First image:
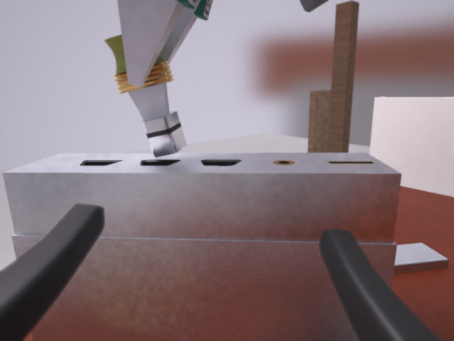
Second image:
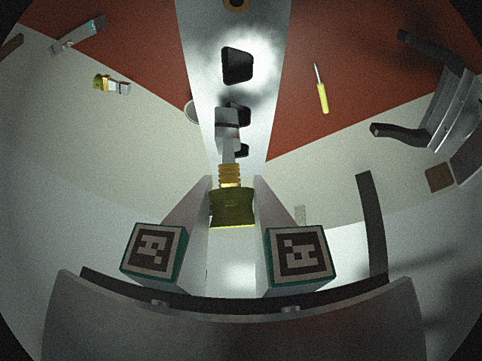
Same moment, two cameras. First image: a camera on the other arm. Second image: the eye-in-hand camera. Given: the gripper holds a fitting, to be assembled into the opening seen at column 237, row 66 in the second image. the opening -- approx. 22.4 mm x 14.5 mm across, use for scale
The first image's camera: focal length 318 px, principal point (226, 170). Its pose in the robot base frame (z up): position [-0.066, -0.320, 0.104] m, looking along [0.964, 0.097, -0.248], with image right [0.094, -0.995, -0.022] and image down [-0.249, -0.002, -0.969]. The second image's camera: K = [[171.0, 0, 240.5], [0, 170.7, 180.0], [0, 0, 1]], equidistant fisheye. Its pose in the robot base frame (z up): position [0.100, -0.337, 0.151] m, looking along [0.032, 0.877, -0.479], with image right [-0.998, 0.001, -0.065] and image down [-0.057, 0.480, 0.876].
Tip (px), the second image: (226, 116)
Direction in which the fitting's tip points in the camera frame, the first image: [0.23, 0.90, 0.36]
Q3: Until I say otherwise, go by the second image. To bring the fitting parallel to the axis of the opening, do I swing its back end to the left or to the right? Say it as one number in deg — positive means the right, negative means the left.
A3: -10
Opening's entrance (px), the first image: (219, 162)
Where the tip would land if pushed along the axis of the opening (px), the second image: (227, 111)
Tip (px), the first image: (168, 151)
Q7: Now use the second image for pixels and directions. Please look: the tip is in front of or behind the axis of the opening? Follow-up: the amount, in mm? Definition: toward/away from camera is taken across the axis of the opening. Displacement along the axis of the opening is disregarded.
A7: Behind, 32 mm
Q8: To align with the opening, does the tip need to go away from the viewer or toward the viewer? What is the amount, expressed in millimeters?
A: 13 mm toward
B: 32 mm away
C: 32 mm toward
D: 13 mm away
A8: C
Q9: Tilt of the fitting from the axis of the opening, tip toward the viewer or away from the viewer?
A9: Toward
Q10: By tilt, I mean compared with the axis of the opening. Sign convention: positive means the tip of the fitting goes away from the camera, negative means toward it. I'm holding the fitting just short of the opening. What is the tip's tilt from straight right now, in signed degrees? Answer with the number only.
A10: -10
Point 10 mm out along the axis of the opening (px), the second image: (235, 74)
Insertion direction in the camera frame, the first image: [0.02, 0.97, 0.25]
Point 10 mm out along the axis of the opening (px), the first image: (219, 145)
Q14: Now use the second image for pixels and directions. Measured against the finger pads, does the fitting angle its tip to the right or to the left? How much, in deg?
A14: Left, 5°
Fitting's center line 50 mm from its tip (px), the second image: (231, 196)
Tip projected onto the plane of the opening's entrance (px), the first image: (168, 160)
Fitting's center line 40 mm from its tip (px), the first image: (146, 84)
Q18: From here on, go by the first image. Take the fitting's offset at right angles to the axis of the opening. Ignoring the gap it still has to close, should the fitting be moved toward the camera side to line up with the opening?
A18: Yes
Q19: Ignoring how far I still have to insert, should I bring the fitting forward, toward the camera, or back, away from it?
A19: I should bring it forward.
